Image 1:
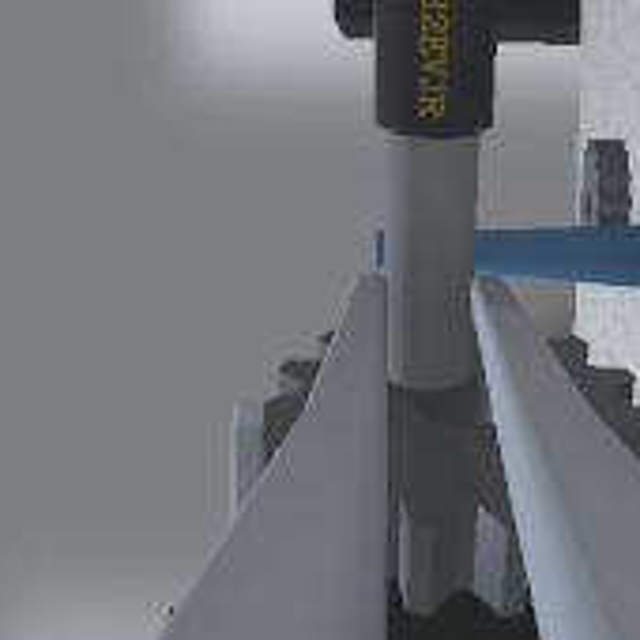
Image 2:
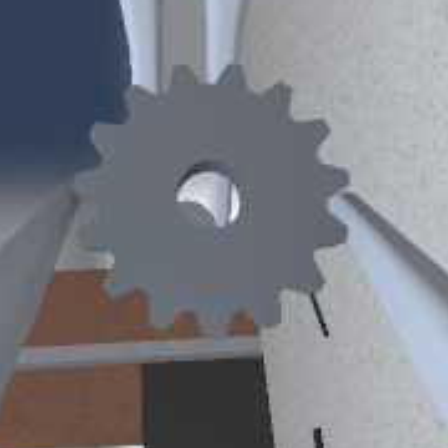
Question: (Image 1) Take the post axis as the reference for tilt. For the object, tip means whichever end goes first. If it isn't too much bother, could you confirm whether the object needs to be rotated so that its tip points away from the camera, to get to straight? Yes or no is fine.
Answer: Yes

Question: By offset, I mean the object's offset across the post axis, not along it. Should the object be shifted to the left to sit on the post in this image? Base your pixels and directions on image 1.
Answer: Yes

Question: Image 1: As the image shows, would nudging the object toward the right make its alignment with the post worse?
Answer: Yes

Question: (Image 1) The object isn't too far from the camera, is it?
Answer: No, it isn't.
